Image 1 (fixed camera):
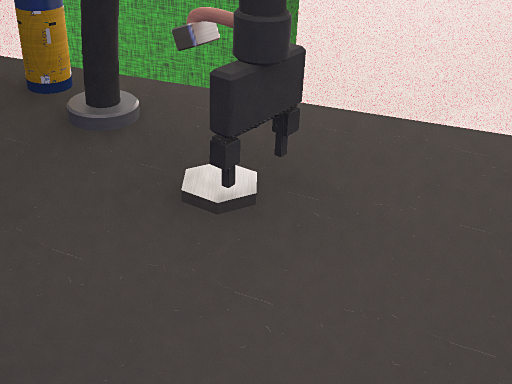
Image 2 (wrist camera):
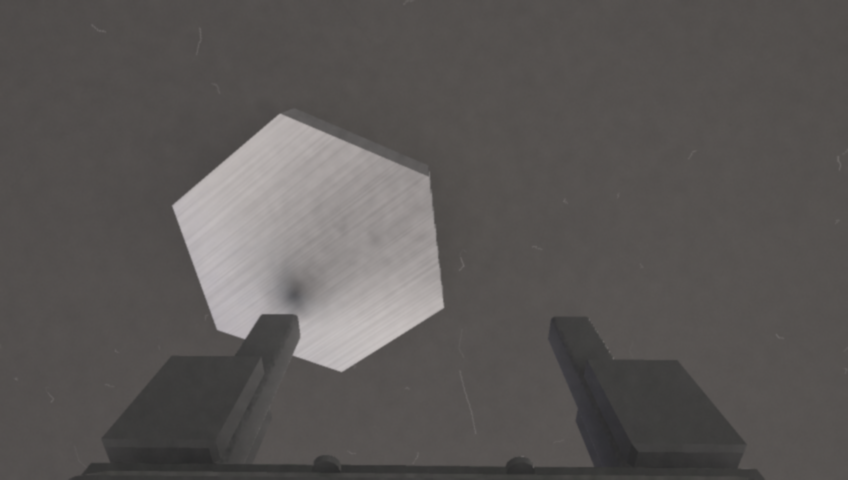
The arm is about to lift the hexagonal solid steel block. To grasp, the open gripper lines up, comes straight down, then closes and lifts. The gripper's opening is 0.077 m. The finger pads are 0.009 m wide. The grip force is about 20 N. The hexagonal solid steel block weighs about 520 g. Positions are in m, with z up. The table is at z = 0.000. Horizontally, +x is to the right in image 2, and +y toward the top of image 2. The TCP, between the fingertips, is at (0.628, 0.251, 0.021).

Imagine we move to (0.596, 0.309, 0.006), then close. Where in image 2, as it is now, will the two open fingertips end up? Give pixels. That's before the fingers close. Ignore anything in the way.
(180, 130) and (446, 132)

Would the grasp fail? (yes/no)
yes
